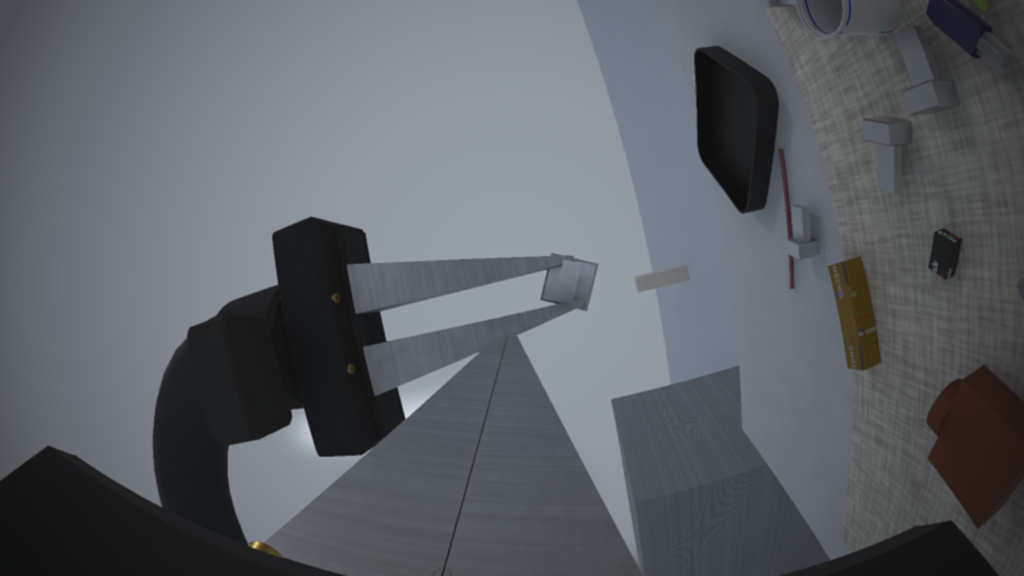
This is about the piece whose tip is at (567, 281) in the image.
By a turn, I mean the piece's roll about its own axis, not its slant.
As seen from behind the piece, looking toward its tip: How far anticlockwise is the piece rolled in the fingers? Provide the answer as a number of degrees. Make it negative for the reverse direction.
27
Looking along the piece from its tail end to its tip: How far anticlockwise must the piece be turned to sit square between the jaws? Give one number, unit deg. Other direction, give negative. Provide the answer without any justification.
-27
